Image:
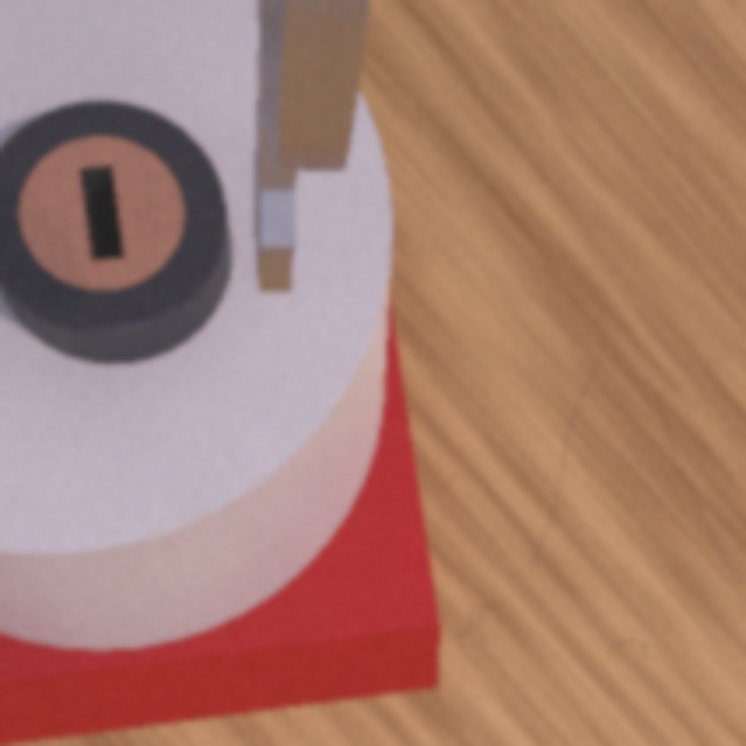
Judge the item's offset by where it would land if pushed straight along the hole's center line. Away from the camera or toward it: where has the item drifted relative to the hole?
Toward it
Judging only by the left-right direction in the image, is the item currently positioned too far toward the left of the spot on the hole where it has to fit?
No
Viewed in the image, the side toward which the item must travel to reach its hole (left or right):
Left
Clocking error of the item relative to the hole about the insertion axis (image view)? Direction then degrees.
CW 4.9 deg
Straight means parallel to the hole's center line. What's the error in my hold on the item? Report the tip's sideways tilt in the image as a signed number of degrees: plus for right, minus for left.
-4.0°
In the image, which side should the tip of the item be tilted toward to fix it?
Right
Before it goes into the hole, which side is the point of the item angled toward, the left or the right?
It's angled toward the left.
